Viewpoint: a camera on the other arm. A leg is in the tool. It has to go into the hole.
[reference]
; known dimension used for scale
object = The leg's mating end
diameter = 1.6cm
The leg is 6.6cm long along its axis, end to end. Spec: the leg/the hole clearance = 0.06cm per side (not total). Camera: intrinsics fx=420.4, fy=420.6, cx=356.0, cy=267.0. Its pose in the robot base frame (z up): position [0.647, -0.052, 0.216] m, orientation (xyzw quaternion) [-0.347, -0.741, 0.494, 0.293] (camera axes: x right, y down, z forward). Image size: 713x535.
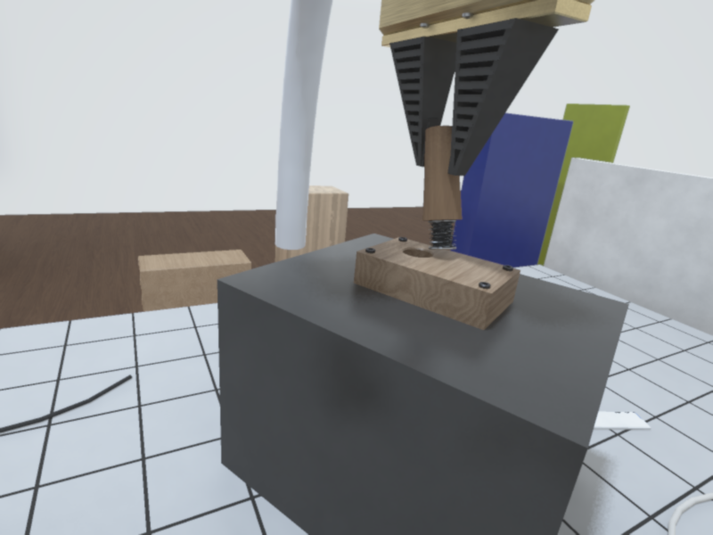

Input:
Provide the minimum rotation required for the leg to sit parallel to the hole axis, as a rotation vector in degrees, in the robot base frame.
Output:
[-14, 9, 0]
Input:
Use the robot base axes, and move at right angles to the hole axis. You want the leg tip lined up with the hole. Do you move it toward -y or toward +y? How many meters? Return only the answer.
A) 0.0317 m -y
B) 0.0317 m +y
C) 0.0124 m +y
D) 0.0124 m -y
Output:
D
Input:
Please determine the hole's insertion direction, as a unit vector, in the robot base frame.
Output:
[0.00, 0.00, -1.00]
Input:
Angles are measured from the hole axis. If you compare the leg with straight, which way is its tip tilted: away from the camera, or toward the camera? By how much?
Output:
Toward the camera, 14 degrees
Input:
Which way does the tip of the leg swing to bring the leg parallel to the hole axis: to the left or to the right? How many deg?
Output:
9° left
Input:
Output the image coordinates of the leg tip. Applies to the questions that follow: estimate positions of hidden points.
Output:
(442, 249)
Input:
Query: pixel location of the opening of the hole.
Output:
(418, 252)
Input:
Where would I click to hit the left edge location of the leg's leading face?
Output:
(429, 249)
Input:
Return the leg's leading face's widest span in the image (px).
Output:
26
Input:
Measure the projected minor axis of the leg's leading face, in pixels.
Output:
1
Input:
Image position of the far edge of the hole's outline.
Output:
(419, 248)
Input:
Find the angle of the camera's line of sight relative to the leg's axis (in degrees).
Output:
88
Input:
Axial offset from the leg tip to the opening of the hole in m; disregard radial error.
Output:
0.0043 m
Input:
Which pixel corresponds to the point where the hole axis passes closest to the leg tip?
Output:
(419, 245)
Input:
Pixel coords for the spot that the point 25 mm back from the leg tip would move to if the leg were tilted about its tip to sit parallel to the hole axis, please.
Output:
(449, 205)
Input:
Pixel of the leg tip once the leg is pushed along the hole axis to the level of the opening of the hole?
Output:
(441, 256)
